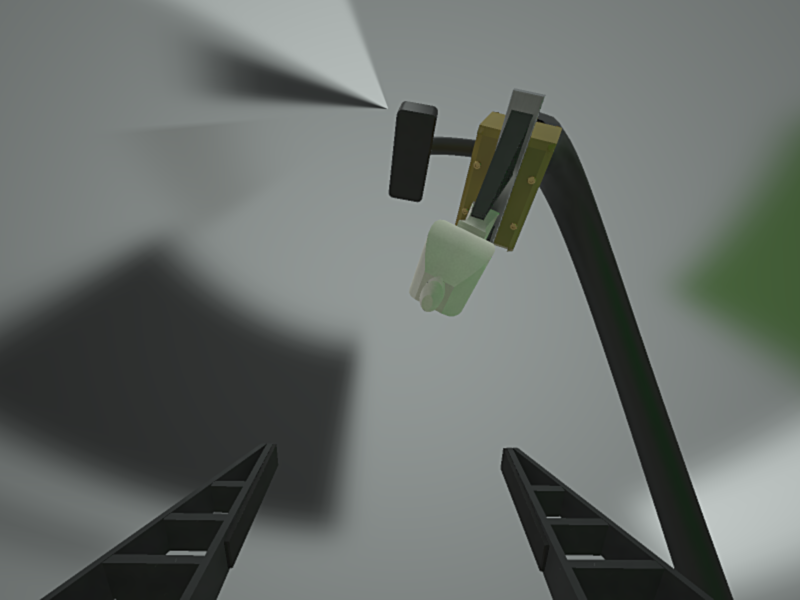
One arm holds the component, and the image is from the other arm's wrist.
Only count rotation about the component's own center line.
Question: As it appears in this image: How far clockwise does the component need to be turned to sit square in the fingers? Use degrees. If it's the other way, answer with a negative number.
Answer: -8
